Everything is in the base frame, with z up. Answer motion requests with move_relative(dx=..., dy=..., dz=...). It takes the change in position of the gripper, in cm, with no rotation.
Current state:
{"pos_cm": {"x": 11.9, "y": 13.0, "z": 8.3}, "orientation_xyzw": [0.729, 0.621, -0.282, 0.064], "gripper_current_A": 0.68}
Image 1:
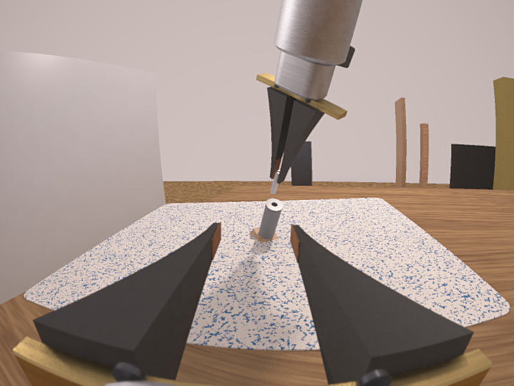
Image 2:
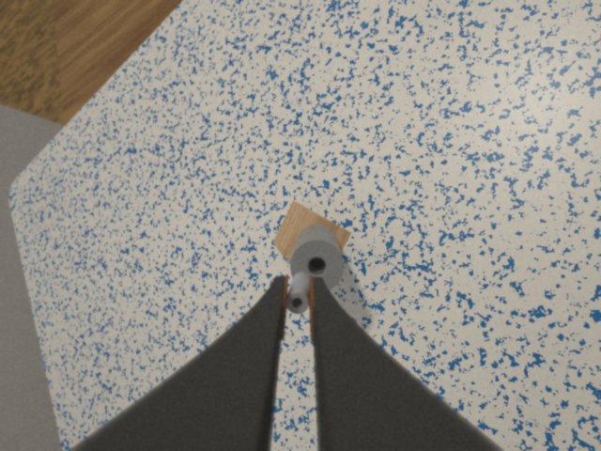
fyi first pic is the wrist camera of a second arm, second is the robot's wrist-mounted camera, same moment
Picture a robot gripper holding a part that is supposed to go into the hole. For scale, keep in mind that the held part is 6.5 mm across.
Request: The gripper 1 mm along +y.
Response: move_relative(dx=0.0, dy=0.1, dz=0.0)
